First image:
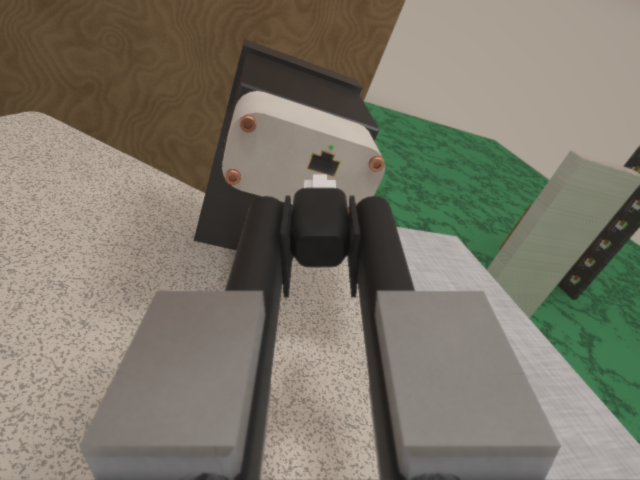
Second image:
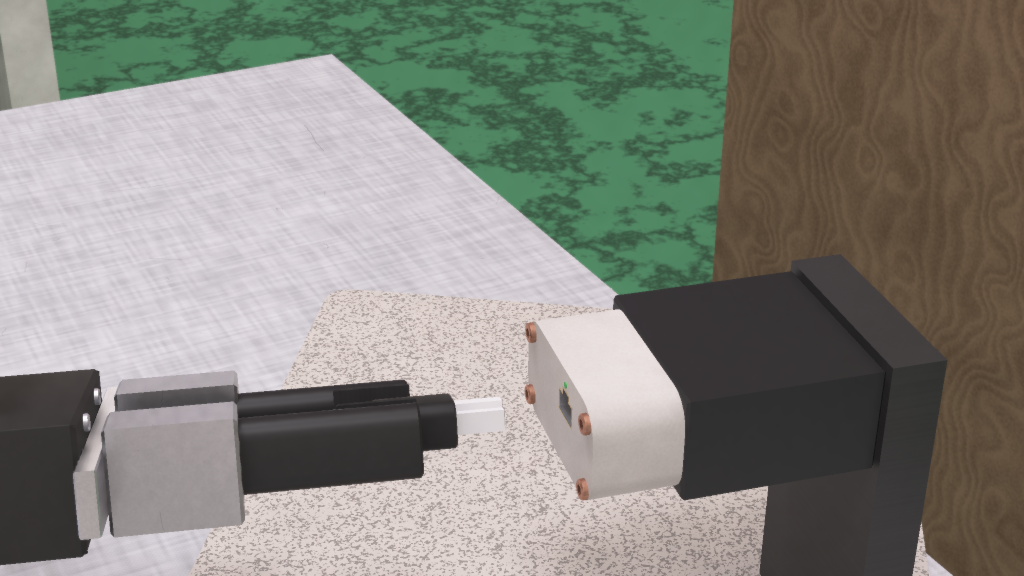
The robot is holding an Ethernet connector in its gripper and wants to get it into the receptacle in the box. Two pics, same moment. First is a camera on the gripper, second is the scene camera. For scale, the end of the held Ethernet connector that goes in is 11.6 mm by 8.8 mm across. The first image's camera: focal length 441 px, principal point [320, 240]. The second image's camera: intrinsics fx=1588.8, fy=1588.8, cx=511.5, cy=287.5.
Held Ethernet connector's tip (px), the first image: [320, 187]
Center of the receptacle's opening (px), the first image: [323, 165]
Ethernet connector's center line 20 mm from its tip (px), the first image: [320, 213]
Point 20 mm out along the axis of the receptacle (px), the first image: [329, 187]
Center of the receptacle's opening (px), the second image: [565, 408]
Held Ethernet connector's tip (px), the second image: [502, 415]
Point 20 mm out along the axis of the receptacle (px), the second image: [502, 418]
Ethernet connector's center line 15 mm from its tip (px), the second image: [453, 420]
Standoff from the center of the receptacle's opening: 19.3 mm
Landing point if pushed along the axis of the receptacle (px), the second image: [562, 406]
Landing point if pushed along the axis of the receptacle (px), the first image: [315, 166]

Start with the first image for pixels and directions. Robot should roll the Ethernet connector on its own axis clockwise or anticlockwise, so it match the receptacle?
clockwise

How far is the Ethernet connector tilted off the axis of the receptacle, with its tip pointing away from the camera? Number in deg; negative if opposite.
+3

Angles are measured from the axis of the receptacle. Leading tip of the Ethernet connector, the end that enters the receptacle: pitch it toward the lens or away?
Toward the lens

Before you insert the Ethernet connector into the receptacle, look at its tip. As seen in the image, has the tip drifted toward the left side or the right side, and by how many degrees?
The right side, 5 degrees

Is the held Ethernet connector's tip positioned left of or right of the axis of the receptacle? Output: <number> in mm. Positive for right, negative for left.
-3.4

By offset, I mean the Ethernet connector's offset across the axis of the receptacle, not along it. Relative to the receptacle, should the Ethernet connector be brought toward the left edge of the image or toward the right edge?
It should be brought toward the right edge.

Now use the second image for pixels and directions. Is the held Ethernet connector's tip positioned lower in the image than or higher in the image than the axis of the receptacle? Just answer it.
Higher

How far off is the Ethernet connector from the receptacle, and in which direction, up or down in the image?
0.6 mm up

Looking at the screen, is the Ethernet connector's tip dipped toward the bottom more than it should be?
Yes

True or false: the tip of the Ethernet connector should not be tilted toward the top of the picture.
False
